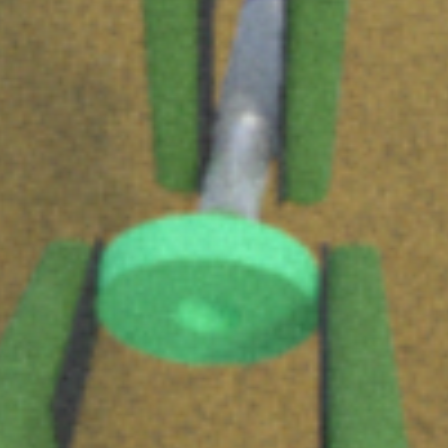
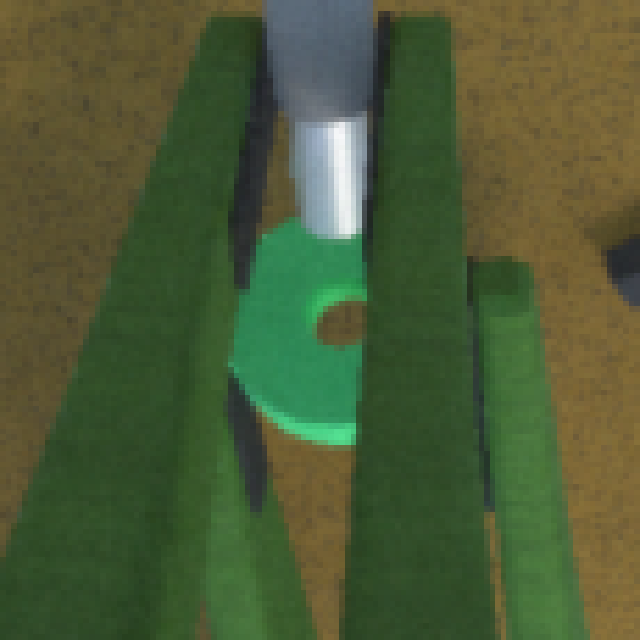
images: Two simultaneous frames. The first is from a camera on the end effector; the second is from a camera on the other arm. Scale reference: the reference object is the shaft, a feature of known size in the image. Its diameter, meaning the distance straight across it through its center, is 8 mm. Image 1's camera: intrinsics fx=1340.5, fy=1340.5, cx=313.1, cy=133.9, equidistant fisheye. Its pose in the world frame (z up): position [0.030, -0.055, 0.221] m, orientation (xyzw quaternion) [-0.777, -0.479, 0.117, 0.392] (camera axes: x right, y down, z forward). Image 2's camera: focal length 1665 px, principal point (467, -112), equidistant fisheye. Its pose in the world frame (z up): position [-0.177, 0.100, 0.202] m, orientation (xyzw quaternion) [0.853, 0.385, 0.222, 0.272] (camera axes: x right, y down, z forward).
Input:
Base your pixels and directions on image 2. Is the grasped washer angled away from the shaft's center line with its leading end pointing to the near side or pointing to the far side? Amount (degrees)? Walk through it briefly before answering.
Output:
Leading end at (341, 311)
10 mm back along its center line: (356, 346)
If it were straight, that would be at (346, 364)
The difference has a component of 15.4 px to the far side
At about 7.02 px/mm, that's 15.4 / 7.02 = 2.2 mm
Its rear end leans asin(2.2 / 10) = 13° that way, so its leading end points to the near side
Answer: Near side, 13 degrees
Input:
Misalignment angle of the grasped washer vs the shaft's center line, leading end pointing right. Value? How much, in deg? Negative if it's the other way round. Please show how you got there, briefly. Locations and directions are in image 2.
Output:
Leading end at (341, 311)
10 mm back along its center line: (356, 346)
If it were straight, that would be at (346, 364)
The difference has a component of 11.2 px right
At about 8.78 px/mm, that's 11.2 / 8.78 = 1.3 mm
Its rear end leans asin(1.3 / 10) = 7° that way, so its leading end points left
Answer: -7
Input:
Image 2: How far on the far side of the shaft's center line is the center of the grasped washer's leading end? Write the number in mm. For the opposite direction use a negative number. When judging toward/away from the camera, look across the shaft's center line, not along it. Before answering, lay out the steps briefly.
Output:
Image 2: leading end at (341, 311), shaft at (335, 209)
Image 1: leading end at (210, 274), shaft at (224, 228)
Let g be the gap along the axis, d the offset away from image 2's camera, and s the offset to the right in image 2
s ≈ -0.3 mm
In image 2 it looks 11.3 mm out along the axis: 0.66 g - 0.75 d = 11.3
In image 1 it looks 5.9 mm out along the axis: 0.7 g + 0.71 d - 0.04 s = 5.9
Solving: g = 12.5 mm, d = -4.0 mm
Answer: -4.0
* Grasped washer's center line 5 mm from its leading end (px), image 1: (208, 309)
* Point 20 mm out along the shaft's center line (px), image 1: (199, 340)
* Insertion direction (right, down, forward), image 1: [0.11, -0.63, 0.77]
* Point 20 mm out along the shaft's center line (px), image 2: (345, 323)
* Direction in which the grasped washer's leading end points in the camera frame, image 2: [-0.10, -0.62, -0.78]
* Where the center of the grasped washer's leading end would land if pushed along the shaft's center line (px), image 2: (335, 238)
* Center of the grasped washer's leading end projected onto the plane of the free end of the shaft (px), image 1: (225, 206)
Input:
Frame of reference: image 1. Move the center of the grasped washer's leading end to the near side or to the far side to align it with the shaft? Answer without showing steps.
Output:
Far side
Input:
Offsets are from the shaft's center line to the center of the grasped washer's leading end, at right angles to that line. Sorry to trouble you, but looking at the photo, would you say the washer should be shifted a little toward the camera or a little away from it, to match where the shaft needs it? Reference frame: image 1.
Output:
away
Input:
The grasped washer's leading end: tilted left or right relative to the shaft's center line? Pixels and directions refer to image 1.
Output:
Left
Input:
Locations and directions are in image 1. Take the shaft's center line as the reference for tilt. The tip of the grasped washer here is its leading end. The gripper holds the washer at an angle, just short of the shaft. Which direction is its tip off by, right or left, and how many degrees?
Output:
Left, 8 degrees
